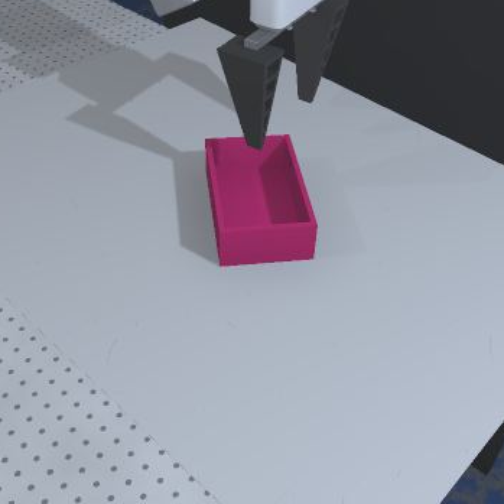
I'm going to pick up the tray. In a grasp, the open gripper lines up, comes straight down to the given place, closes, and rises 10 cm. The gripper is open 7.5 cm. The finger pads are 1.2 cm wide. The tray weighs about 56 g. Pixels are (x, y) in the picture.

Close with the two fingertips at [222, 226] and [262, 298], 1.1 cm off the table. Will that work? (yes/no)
no
